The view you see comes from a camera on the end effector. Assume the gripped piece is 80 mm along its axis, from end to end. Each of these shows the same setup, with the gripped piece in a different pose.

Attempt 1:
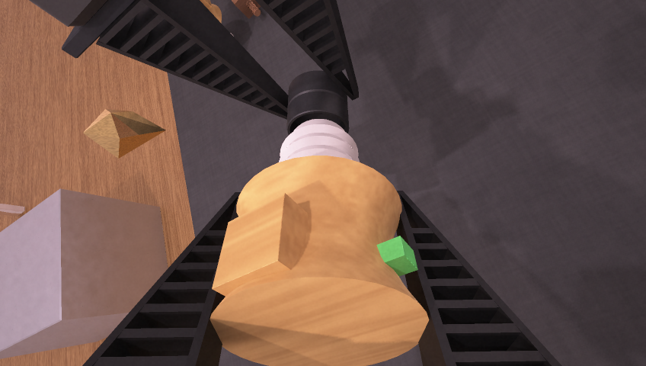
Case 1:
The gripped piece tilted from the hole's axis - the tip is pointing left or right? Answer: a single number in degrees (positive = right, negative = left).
+0.3
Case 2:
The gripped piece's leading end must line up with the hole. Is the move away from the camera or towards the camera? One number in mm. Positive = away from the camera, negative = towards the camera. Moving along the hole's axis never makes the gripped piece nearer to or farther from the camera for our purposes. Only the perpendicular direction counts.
+6.4
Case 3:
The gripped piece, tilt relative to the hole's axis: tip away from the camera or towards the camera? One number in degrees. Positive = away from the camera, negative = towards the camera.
+18.6
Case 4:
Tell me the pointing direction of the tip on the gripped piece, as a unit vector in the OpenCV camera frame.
[-0.01, -0.69, 0.72]
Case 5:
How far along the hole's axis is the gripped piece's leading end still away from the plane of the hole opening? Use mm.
10.6 mm

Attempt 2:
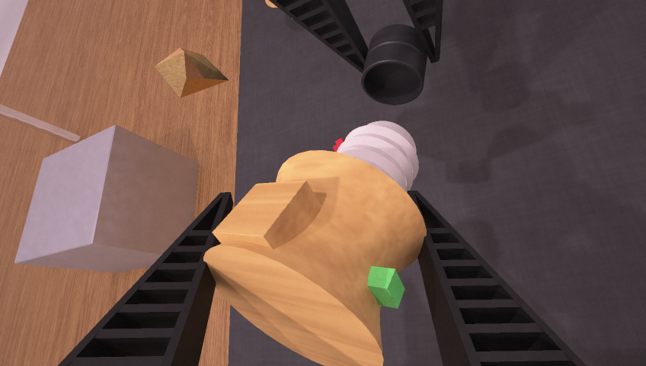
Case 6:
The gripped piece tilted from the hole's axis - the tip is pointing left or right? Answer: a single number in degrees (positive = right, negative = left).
+13.5
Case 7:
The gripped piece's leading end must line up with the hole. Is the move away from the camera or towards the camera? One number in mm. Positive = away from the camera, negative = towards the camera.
-0.3
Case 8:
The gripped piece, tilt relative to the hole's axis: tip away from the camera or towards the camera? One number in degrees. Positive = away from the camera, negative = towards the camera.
+17.0
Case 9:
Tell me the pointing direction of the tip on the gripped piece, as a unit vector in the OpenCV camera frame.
[0.46, -0.64, 0.62]
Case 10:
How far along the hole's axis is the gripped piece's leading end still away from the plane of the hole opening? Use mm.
32.8 mm

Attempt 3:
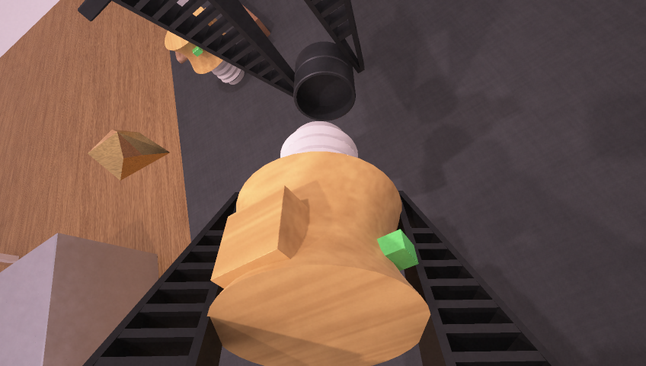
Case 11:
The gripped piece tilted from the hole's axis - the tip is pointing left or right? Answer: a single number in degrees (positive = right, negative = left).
+0.1
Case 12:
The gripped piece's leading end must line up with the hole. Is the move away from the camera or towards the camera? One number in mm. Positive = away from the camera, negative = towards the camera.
-5.9
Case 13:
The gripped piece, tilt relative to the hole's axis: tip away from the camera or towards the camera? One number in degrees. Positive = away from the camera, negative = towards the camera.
+12.1
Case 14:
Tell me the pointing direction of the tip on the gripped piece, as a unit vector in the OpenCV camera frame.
[-0.01, -0.66, 0.75]
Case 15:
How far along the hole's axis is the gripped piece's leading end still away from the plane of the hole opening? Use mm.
23.1 mm

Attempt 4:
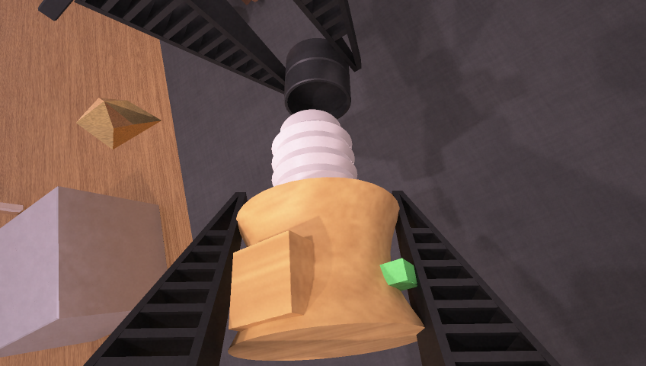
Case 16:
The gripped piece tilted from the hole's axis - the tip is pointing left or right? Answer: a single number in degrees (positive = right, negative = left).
-4.0
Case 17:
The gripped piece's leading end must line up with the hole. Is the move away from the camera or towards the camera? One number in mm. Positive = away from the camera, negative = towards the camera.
-1.4
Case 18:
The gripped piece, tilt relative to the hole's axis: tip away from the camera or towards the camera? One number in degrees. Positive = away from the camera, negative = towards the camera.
+6.2
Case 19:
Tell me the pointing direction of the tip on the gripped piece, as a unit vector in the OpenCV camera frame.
[-0.09, -0.83, 0.55]
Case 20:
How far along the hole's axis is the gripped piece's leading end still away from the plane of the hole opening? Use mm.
12.9 mm

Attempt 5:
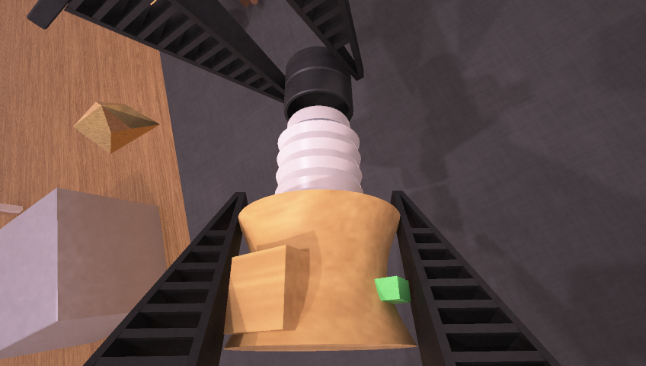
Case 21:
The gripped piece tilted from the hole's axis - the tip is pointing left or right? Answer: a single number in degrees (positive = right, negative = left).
0.0
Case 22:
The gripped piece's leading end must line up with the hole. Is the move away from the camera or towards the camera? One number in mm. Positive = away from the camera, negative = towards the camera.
0.0
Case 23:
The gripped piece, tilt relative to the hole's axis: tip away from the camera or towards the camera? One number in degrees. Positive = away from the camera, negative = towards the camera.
0.0
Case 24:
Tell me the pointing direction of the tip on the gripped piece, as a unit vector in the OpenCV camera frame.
[-0.01, -0.89, 0.46]
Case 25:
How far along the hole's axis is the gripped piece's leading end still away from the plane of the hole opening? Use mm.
5.6 mm

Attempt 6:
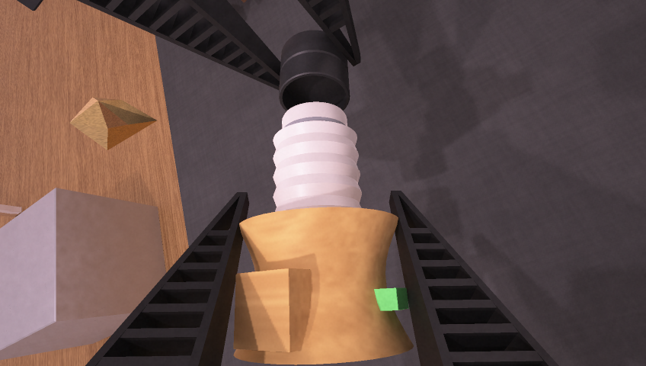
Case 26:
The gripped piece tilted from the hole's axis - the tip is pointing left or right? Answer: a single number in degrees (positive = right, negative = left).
-2.0
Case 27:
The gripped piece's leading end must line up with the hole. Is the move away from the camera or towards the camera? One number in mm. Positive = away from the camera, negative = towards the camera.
+0.1
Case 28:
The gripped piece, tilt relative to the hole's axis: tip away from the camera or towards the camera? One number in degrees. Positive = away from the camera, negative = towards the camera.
-9.6
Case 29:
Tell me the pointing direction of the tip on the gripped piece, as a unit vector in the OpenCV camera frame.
[-0.04, -0.95, 0.31]
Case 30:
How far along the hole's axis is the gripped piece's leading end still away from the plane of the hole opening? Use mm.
9.5 mm

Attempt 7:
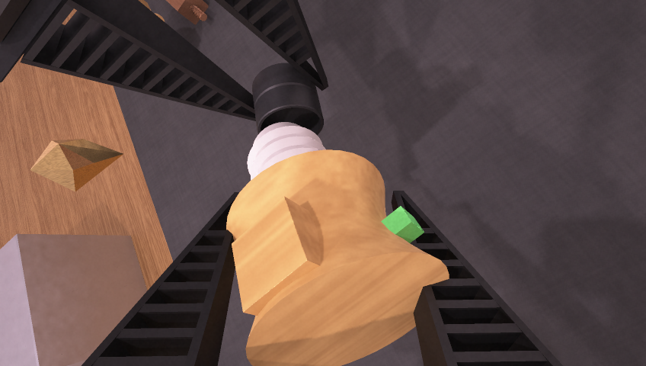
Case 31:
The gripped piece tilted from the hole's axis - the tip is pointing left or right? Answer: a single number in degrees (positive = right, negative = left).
-8.5
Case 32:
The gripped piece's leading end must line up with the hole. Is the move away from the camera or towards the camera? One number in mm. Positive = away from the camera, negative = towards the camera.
-3.8
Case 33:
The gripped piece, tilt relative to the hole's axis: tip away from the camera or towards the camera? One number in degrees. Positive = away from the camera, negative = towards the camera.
+19.3
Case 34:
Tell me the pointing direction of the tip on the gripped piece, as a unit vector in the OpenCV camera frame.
[-0.32, -0.64, 0.70]
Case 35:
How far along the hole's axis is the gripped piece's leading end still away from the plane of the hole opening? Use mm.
5.9 mm

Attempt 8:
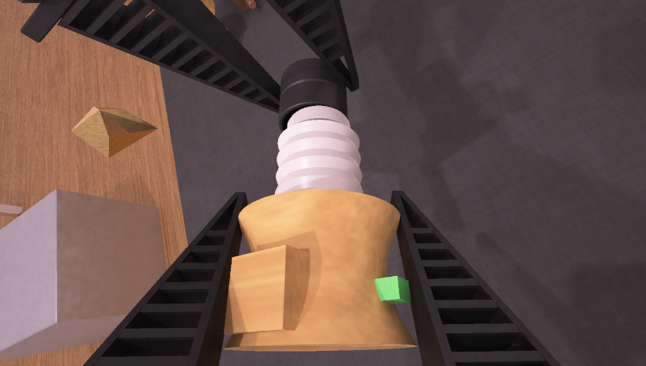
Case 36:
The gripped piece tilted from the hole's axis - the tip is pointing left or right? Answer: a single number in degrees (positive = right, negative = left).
0.0
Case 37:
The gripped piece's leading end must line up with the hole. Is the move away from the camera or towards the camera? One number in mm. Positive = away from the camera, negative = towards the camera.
+2.1
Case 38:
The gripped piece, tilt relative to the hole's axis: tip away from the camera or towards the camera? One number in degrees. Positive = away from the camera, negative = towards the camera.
0.0
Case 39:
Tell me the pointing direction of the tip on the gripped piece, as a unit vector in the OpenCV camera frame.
[-0.01, -0.89, 0.46]
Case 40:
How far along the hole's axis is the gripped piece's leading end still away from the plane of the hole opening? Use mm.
1.3 mm
